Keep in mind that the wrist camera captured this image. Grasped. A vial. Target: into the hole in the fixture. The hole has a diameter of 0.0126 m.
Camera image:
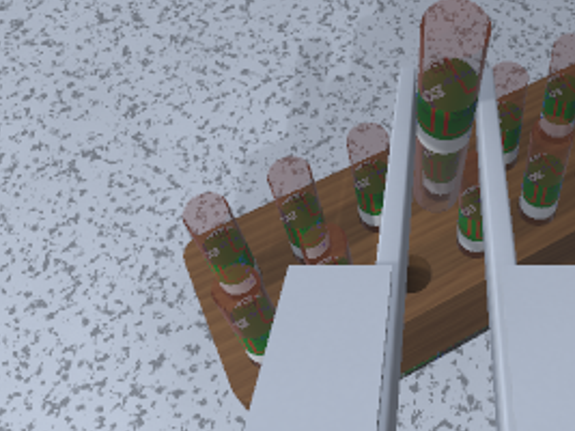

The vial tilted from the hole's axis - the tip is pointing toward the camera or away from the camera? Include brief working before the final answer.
If it were straight, the vial would be seen about 30° from end-on
It's seen about 20° from end-on
Its rear end leans 30 - 20 = 10° toward the camera, so its tip points away from the camera
=> Away
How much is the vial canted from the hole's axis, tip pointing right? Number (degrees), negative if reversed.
-2
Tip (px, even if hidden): (436, 191)
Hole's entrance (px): (411, 273)
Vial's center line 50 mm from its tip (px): (446, 105)
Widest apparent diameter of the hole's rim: 41 px
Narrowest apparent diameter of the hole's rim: 38 px
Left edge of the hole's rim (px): (391, 274)
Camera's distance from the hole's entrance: 23.2 cm
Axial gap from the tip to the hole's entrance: 45.2 mm
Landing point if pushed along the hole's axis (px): (437, 265)
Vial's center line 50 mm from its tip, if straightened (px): (434, 69)
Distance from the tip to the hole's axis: 8.2 mm
